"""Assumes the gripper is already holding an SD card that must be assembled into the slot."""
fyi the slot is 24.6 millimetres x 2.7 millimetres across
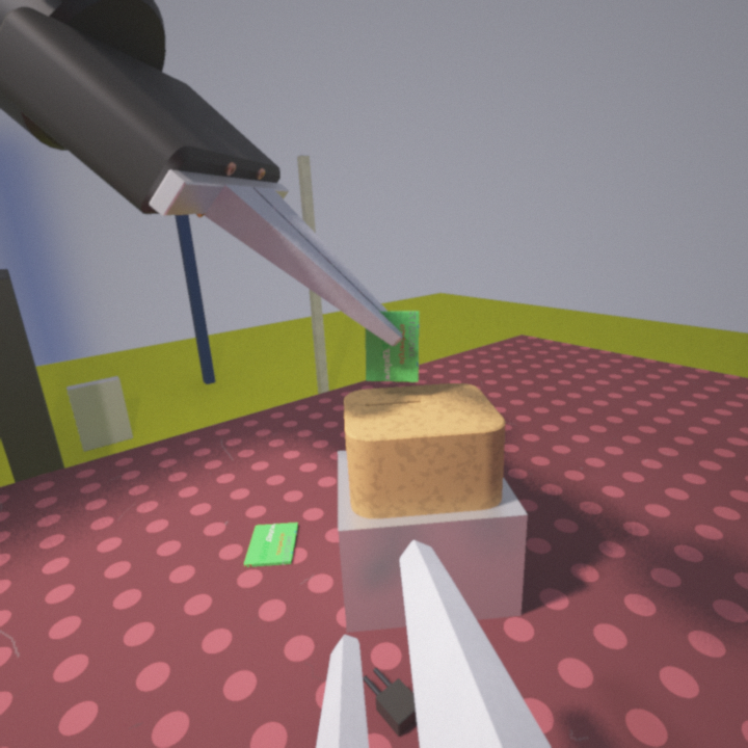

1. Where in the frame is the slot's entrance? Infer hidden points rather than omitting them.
[394, 402]
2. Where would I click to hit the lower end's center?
[392, 380]
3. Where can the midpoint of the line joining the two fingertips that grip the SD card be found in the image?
[399, 338]
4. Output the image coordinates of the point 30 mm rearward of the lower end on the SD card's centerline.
[392, 315]
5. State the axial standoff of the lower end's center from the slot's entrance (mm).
8 mm
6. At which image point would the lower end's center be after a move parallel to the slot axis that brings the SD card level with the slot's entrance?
[392, 397]
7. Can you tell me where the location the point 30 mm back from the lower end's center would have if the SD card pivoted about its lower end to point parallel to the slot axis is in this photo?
[389, 316]
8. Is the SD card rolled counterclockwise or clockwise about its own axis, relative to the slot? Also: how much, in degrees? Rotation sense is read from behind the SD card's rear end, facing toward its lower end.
Clockwise, 11°
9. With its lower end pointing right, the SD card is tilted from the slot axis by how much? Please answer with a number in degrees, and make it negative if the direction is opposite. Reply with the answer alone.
-2
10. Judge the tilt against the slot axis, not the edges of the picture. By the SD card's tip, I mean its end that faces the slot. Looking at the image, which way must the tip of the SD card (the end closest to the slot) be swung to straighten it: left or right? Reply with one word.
right
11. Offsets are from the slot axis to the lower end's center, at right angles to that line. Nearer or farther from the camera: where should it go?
nearer
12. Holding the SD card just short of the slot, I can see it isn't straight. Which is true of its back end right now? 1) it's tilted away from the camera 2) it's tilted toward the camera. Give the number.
1
